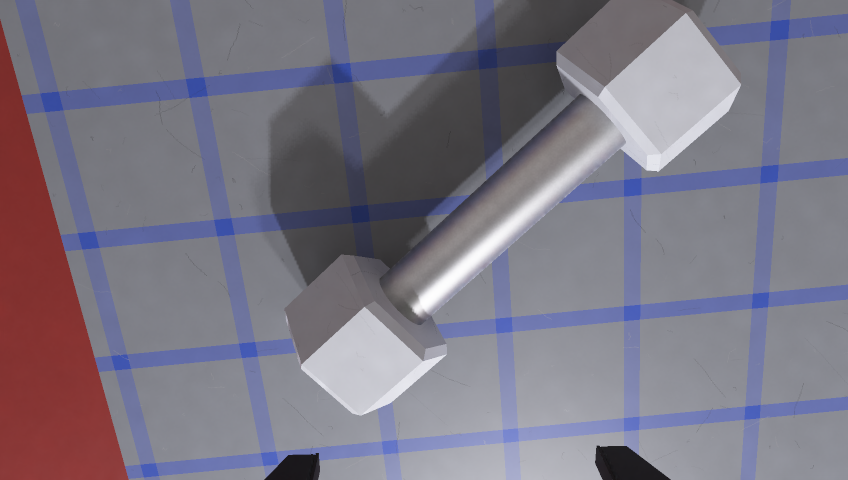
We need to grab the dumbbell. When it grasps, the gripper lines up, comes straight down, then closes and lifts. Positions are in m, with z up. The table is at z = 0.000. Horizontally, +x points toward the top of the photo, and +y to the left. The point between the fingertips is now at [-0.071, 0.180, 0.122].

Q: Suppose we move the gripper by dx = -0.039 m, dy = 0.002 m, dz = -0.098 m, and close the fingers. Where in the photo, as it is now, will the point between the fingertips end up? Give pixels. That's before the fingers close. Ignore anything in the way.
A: [433, 390]

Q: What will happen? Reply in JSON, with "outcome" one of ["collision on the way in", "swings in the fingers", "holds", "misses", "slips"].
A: {"outcome": "slips"}
